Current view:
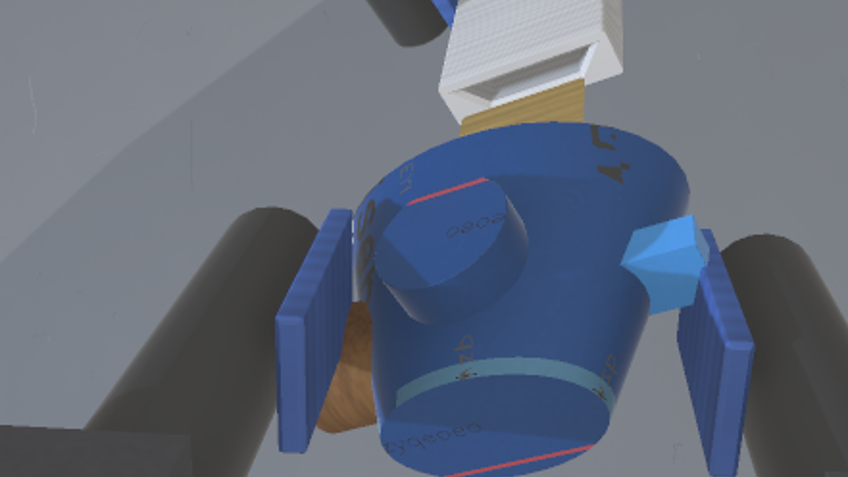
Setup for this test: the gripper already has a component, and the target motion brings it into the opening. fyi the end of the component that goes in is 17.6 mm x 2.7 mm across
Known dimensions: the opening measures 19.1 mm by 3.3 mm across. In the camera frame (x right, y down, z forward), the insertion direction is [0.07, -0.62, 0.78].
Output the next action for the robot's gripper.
It's lined up and straight, so guide it straight in.
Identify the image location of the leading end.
(526, 104)
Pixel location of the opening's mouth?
(529, 80)
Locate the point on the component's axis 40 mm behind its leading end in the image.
(501, 347)
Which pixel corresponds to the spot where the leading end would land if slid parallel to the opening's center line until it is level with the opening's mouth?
(529, 80)
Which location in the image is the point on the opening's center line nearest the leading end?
(526, 104)
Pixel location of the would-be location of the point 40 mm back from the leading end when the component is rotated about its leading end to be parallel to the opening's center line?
(501, 347)
